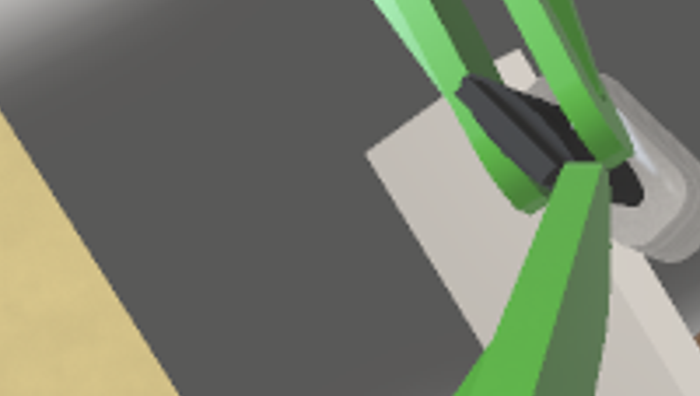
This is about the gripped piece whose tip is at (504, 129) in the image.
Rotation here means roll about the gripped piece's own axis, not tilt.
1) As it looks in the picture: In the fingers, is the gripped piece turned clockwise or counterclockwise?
Counterclockwise
